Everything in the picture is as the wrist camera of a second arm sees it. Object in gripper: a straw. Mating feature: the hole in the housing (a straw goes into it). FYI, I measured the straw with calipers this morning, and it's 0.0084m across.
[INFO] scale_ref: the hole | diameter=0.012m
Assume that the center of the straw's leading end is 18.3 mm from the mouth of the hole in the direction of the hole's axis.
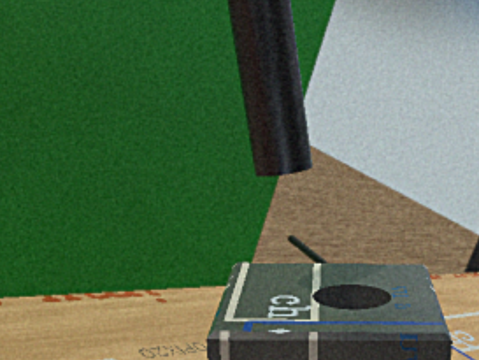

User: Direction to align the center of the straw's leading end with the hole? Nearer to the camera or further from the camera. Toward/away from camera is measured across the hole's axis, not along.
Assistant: Nearer
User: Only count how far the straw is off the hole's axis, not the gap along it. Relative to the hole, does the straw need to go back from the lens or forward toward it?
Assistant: Forward toward the lens, 2 mm.
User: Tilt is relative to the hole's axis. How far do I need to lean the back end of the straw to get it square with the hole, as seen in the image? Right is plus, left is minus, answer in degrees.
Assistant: 7.8°
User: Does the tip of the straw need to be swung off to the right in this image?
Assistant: No.
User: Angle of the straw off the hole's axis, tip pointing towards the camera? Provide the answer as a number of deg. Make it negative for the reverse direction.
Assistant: +1.6
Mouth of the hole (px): (352, 296)
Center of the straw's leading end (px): (283, 170)
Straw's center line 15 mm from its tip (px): (267, 59)
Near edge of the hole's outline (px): (353, 309)
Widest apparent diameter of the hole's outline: 79 px
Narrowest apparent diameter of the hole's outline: 25 px
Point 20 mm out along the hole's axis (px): (354, 160)
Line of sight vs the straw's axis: 81.7 degrees
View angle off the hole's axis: 71.7 degrees
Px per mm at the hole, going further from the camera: 2.1
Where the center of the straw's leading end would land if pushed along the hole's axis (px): (285, 292)
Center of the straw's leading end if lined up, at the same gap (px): (354, 173)
